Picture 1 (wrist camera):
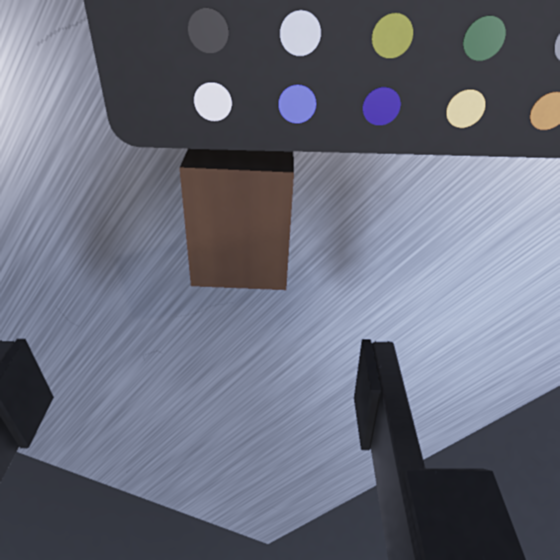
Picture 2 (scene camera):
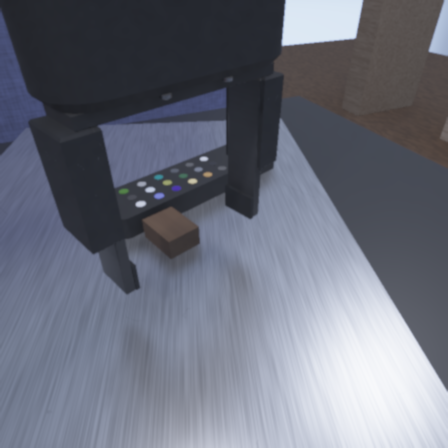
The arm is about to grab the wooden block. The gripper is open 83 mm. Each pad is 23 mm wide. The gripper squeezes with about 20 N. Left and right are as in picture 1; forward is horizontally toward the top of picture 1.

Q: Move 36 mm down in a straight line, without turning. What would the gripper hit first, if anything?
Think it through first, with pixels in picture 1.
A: Path of the gripper's tip: [198, 368] to [215, 283]
Height above the table: 26 mm to -10 mm
After 26 mm, a finger hits the table at [350, 330].
Answer: The table
